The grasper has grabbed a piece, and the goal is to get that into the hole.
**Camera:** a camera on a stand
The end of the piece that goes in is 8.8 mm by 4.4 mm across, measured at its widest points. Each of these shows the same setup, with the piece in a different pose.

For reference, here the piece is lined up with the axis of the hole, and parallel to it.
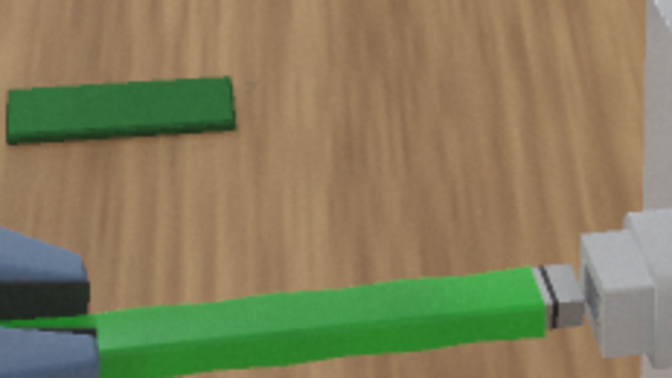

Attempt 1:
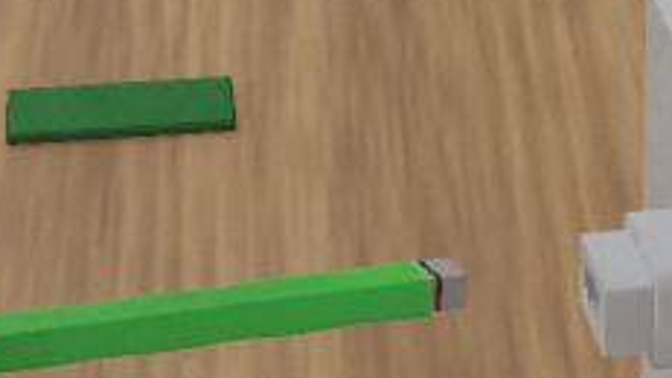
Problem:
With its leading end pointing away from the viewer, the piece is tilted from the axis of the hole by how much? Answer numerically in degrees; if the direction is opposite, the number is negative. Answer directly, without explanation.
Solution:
6
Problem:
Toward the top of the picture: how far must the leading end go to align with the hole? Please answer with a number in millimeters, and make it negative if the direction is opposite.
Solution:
-3.1
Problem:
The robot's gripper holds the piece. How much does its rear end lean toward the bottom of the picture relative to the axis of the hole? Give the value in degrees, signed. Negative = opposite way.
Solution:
1
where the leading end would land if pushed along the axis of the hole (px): (587, 270)
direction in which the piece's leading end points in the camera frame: [0.95, -0.09, 0.31]

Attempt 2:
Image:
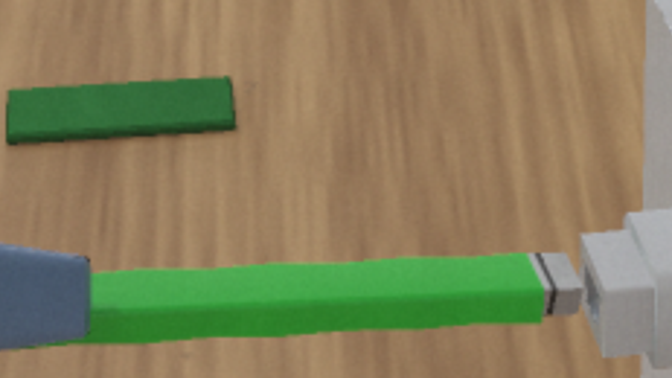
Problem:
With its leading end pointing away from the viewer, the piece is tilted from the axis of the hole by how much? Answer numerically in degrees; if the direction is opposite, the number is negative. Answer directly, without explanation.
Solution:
5
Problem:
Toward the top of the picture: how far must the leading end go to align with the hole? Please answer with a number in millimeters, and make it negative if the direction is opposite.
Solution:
-1.4
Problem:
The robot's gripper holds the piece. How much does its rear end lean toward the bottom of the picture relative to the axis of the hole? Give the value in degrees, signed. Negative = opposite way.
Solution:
-3
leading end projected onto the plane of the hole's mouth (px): (592, 283)
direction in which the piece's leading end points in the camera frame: [0.96, -0.02, 0.28]

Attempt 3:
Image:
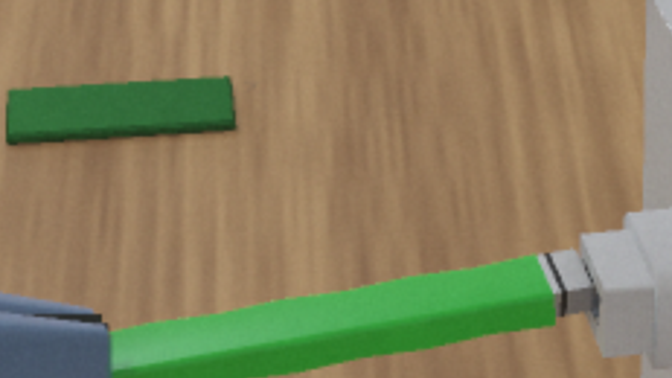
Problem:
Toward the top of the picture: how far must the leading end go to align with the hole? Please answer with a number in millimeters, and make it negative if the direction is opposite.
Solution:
-1.7
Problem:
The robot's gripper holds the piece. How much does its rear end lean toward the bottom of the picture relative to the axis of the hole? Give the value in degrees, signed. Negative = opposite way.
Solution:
4
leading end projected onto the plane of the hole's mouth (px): (588, 282)
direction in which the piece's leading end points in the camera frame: [0.97, -0.15, 0.21]

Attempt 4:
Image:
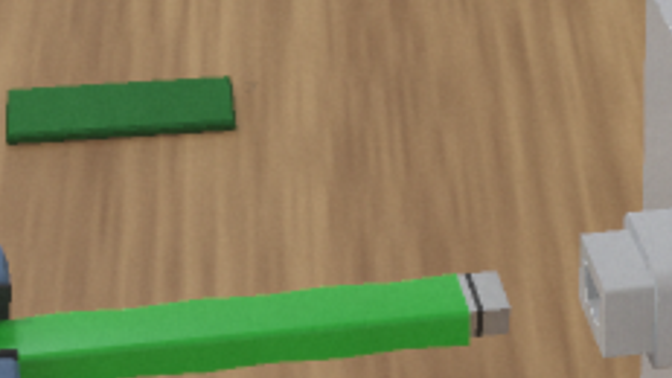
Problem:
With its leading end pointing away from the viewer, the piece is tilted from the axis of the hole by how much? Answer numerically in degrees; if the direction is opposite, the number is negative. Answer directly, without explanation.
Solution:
0
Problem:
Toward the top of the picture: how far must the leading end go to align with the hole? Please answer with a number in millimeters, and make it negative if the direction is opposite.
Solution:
0.0
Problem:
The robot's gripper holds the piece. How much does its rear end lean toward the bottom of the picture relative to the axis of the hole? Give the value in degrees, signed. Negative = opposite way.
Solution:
0
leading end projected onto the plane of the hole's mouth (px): (591, 295)
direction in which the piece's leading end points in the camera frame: [0.98, -0.08, 0.21]

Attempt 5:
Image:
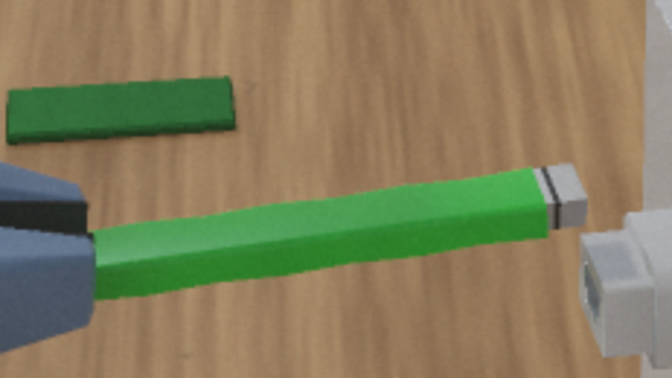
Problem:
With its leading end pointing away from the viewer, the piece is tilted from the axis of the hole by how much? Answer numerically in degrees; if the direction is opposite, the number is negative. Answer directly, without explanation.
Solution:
-2
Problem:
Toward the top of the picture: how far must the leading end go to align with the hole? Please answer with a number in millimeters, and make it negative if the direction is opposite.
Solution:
-11.8
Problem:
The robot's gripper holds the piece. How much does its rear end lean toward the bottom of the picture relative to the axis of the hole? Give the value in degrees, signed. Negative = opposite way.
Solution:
2
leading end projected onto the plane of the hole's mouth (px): (591, 195)
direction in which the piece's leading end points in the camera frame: [0.98, -0.13, 0.18]

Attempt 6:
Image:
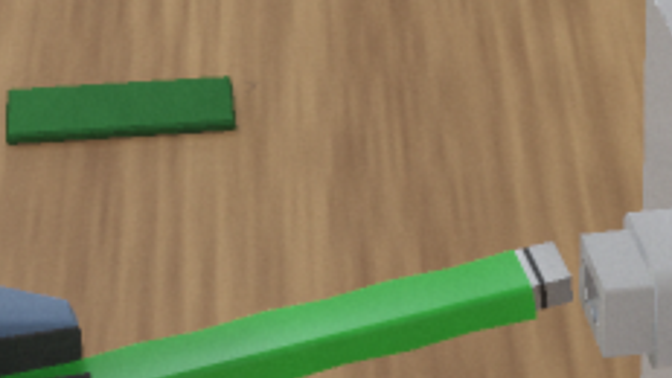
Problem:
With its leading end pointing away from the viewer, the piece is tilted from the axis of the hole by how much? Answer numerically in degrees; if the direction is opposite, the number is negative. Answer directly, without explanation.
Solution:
-2
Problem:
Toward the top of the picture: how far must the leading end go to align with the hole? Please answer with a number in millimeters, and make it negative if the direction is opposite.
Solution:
-2.9
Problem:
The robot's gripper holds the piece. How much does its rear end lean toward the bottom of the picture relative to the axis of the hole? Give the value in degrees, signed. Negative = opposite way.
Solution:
8
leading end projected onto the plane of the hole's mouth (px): (587, 271)
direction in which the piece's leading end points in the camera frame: [0.96, -0.22, 0.19]
